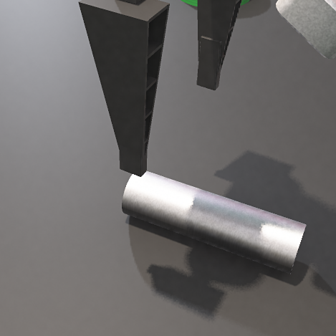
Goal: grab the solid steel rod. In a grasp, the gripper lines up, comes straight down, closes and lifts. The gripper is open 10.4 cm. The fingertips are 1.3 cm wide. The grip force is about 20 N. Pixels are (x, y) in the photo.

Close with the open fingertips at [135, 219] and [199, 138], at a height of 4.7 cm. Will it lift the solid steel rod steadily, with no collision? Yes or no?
No
